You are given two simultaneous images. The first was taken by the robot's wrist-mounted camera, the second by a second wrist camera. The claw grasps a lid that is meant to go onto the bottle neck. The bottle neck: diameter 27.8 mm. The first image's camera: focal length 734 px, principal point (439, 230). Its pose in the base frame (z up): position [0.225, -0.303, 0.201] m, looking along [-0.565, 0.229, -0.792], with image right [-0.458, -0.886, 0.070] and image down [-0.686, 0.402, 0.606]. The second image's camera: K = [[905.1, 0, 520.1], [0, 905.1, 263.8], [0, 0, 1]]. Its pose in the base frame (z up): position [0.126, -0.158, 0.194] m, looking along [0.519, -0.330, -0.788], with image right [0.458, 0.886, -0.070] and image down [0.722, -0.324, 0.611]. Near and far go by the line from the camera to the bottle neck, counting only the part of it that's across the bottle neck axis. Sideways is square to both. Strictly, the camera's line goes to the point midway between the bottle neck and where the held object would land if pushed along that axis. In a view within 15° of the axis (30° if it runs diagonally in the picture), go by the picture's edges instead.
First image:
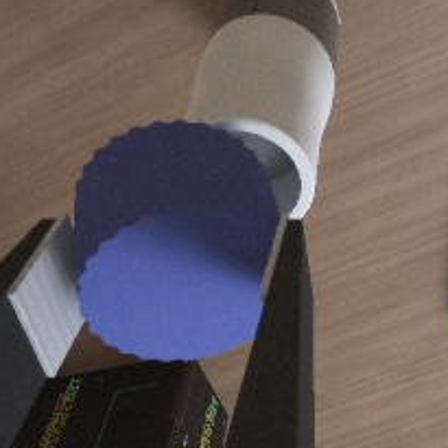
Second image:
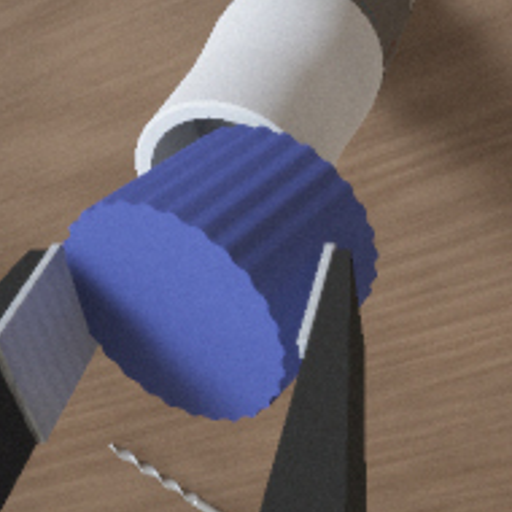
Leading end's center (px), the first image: (176, 199)
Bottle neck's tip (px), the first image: (241, 182)
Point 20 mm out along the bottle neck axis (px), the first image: (224, 248)
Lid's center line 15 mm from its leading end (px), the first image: (186, 254)
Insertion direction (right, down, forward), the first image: [-0.07, -0.61, 0.79]
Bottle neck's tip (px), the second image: (225, 184)
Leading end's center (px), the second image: (277, 229)
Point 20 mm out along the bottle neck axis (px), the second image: (177, 263)
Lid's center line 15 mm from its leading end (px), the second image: (213, 282)
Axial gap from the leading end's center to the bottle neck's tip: 8 mm
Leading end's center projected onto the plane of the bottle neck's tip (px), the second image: (292, 198)
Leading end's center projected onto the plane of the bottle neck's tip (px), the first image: (185, 174)

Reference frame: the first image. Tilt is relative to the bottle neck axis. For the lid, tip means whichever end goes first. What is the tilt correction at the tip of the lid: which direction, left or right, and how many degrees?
Right, 17.5°

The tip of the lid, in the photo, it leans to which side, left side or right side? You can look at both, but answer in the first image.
left
